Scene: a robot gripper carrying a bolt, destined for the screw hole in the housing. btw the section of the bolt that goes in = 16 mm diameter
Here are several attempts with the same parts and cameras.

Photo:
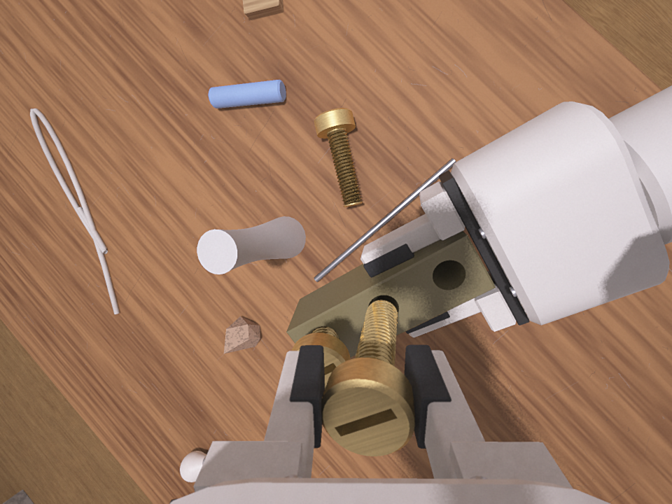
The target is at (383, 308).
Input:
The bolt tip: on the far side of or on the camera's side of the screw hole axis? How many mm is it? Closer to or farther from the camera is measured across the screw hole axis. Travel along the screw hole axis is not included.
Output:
Camera's side, 1.8 mm
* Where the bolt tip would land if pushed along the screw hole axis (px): (381, 305)

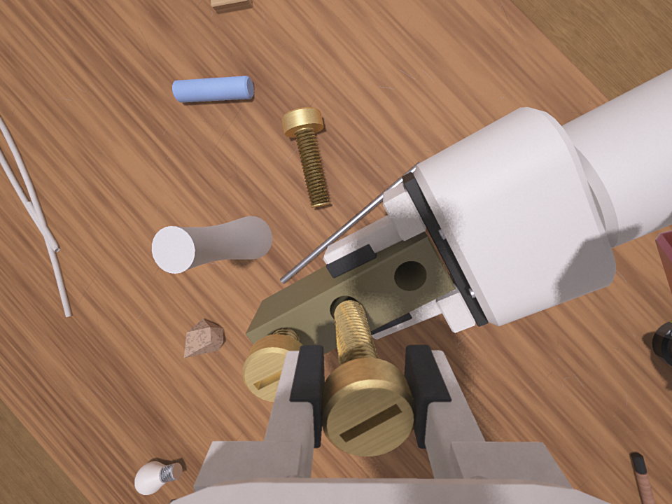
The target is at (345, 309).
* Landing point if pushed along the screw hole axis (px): (349, 309)

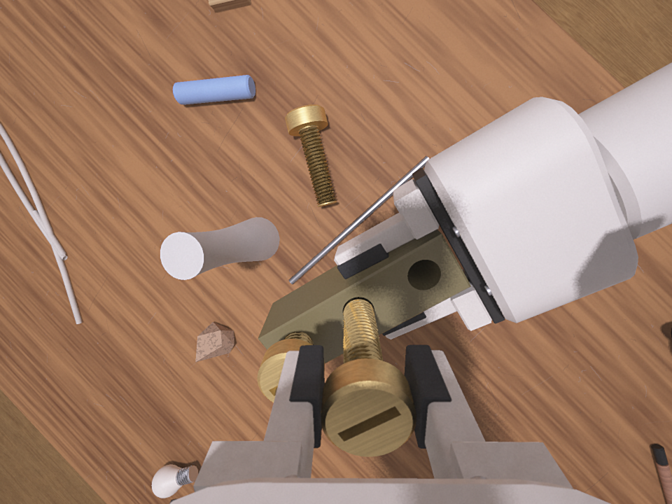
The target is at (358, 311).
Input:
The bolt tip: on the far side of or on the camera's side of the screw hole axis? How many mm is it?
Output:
0.0 mm
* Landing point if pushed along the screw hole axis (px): (358, 311)

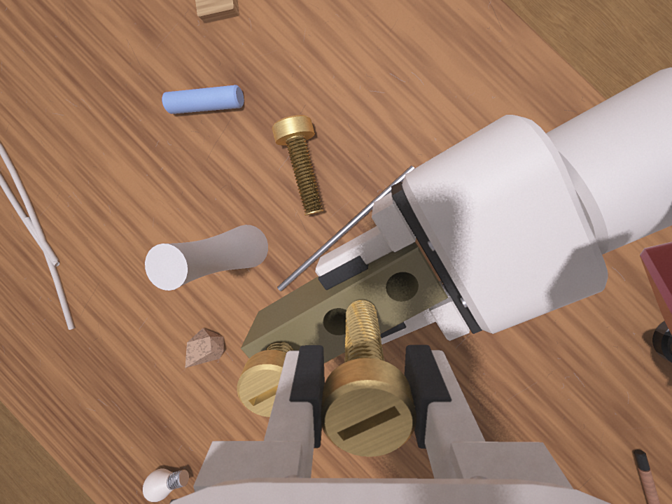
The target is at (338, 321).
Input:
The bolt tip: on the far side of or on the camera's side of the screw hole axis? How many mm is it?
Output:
Camera's side, 6.0 mm
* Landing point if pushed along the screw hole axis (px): (361, 311)

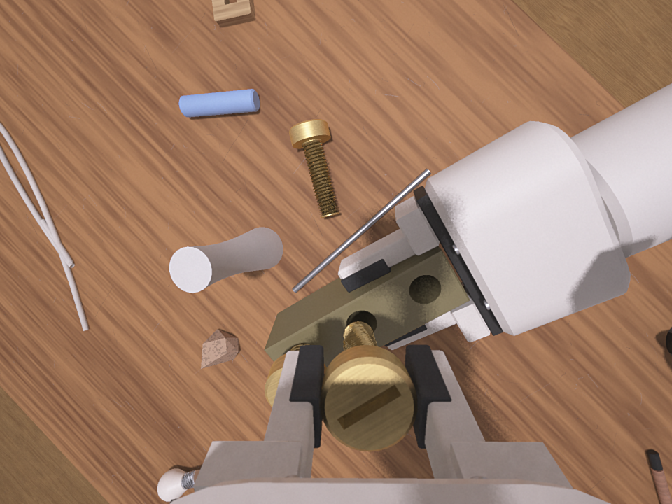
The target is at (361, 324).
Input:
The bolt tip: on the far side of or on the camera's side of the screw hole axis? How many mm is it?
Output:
Far side, 2.8 mm
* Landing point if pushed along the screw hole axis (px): (358, 328)

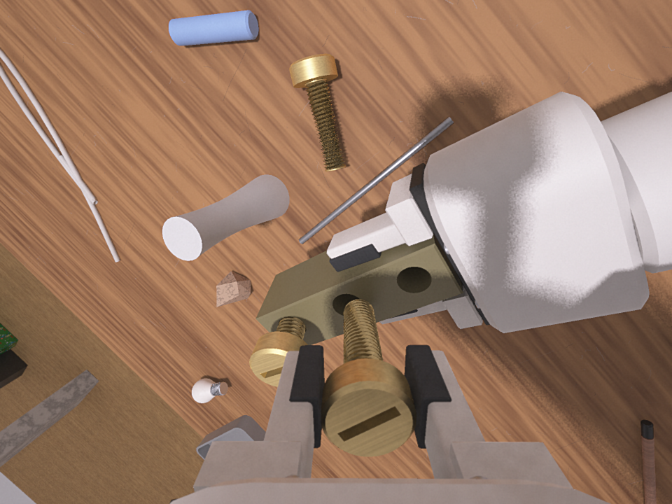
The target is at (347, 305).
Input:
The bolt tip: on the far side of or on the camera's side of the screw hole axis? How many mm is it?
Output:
Camera's side, 1.1 mm
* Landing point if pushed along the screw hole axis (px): (359, 305)

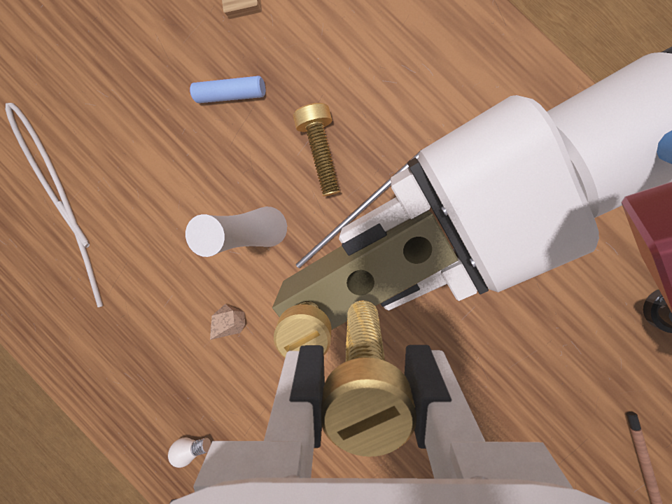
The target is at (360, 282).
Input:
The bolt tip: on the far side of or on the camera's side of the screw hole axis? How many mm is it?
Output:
Far side, 4.2 mm
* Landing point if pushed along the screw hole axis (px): (360, 289)

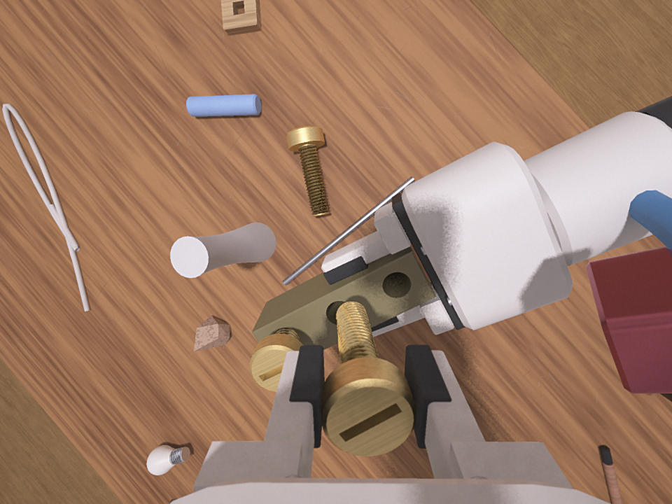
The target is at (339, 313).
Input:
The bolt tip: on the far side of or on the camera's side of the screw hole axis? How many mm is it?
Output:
Camera's side, 13.5 mm
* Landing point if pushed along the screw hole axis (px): (350, 292)
